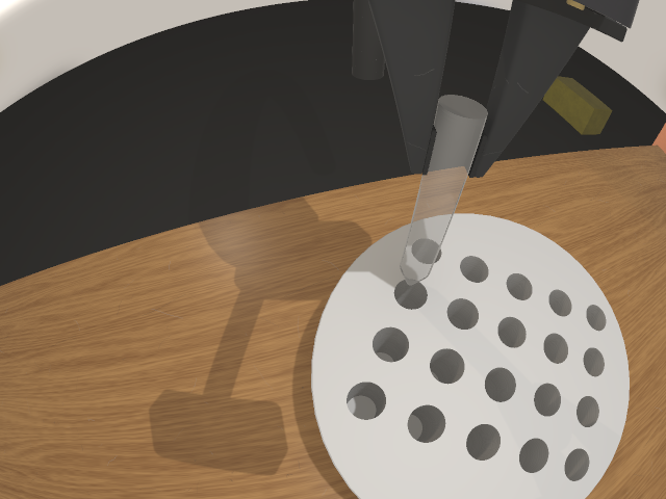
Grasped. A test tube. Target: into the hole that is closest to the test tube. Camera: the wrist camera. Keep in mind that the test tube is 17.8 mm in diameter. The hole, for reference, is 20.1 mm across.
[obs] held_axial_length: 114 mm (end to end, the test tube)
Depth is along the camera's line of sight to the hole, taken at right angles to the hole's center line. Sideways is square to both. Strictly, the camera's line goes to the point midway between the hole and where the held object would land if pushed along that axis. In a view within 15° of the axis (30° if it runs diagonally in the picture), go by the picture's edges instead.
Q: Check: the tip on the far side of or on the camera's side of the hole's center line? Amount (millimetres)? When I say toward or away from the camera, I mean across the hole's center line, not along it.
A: 7 mm to the far side
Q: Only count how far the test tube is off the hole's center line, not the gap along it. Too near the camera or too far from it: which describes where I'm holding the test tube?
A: Too far from it.
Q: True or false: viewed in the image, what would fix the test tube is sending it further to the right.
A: True
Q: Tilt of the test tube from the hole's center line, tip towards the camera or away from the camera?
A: towards
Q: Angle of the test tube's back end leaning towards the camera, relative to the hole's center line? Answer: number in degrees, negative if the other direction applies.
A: -3
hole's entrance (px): (410, 293)
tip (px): (410, 282)
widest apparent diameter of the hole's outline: 34 px
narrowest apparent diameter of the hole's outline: 30 px
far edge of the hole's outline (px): (416, 280)
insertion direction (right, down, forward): [0.01, 0.56, 0.83]
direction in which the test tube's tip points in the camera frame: [0.00, 0.60, 0.80]
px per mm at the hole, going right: 1.7
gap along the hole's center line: 0 mm
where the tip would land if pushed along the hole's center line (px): (410, 282)
